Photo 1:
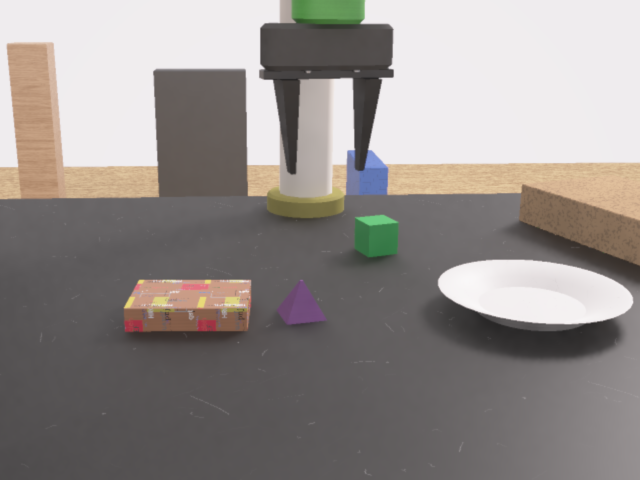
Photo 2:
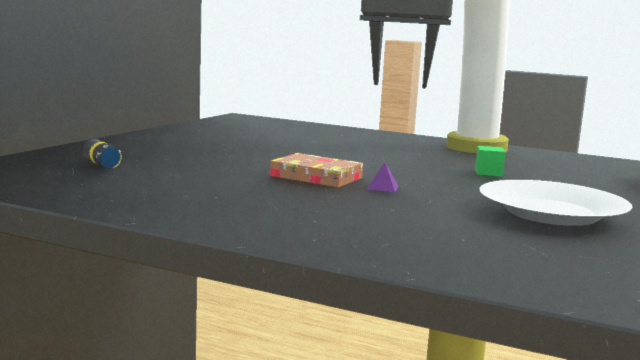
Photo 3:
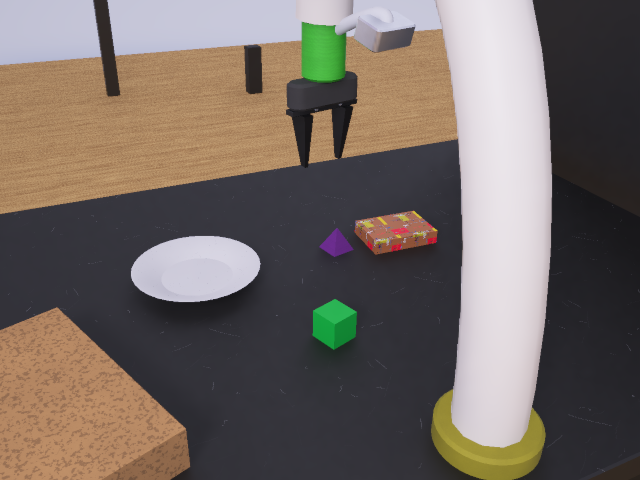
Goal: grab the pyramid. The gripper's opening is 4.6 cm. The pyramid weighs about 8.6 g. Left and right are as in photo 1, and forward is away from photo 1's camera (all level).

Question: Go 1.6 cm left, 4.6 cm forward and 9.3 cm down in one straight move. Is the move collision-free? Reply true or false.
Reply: true
